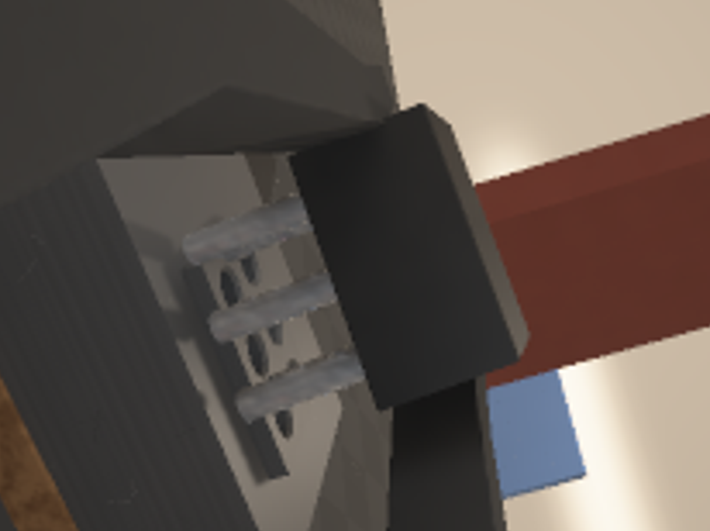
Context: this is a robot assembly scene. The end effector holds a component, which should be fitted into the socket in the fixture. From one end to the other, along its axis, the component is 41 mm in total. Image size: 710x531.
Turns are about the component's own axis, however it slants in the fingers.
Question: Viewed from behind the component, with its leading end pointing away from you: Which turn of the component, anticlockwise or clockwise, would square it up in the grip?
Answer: anticlockwise
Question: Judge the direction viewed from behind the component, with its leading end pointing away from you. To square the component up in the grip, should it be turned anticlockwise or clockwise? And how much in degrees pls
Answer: anticlockwise, 19 deg
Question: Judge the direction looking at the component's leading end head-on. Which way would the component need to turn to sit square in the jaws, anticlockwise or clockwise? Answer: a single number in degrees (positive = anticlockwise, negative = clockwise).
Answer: -19
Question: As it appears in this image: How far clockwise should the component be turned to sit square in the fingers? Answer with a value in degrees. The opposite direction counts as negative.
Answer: -19
